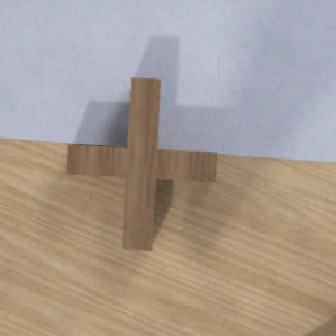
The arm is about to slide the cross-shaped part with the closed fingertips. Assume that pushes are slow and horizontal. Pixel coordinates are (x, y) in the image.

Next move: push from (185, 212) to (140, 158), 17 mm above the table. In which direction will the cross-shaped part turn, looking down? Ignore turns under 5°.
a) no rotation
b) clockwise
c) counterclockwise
a
